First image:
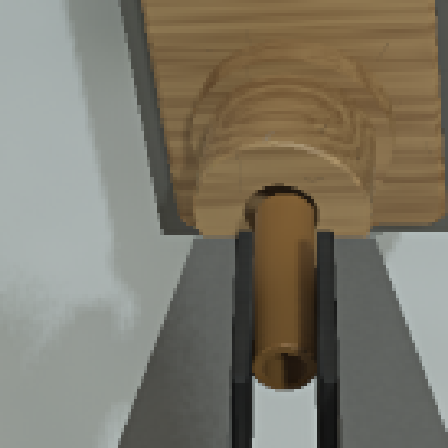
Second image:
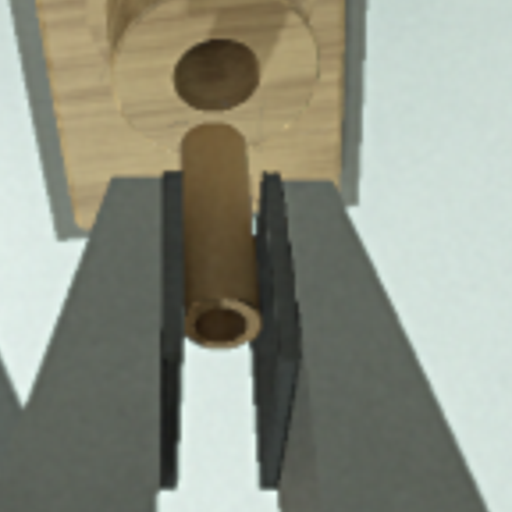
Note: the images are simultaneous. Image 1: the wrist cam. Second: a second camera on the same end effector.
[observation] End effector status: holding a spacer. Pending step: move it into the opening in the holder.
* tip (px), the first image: [284, 216]
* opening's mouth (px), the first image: [281, 214]

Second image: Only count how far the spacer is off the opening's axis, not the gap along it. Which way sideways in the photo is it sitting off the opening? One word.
left
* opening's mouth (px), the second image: [217, 76]

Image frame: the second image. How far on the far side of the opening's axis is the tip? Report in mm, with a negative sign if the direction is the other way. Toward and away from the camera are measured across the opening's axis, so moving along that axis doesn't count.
4.4

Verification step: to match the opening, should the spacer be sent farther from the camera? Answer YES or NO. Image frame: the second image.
NO
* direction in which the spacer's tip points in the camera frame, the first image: [0.00, -0.54, 0.84]
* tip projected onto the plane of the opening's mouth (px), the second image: [206, 114]
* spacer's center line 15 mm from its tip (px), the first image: [284, 312]
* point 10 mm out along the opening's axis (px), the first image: [273, 273]

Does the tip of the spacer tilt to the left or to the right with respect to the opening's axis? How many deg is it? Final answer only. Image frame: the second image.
5° right

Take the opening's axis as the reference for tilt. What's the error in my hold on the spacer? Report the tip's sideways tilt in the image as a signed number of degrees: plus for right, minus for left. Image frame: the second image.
5°
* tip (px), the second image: [213, 149]
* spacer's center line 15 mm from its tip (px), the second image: [218, 257]
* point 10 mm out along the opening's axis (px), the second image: [230, 137]
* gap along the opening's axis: 5.7 mm
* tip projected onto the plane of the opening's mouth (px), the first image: [289, 184]

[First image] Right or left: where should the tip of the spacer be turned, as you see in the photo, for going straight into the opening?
right
